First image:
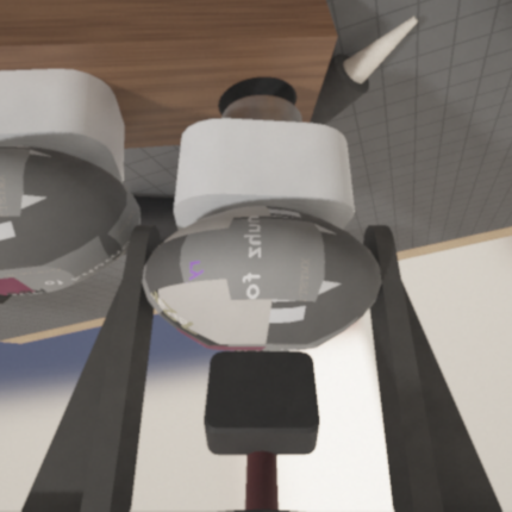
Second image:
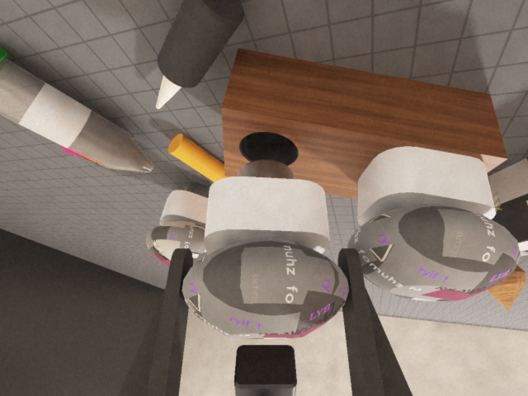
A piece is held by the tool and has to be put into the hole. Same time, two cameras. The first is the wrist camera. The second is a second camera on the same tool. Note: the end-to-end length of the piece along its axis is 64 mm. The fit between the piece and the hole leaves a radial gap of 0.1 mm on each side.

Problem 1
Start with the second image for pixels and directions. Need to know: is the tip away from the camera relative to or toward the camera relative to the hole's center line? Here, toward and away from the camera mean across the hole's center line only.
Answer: away
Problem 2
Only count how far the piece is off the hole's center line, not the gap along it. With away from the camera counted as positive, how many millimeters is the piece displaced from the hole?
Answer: 4.7 mm
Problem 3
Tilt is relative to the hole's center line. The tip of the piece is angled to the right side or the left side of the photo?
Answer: It is angled to the left side.
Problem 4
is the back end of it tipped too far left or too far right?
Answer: right
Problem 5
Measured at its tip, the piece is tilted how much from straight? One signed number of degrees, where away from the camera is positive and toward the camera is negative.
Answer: +3°
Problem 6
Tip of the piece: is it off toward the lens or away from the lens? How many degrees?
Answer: Away from the lens, 3°
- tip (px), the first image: [261, 118]
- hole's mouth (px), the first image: [257, 103]
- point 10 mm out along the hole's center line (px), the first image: [262, 128]
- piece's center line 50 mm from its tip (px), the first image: [261, 285]
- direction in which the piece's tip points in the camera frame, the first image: [0.00, -0.88, 0.48]
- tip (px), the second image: [265, 175]
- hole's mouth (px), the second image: [268, 151]
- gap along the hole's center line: 9.3 mm
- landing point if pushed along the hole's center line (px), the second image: [268, 157]
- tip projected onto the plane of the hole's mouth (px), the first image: [257, 94]
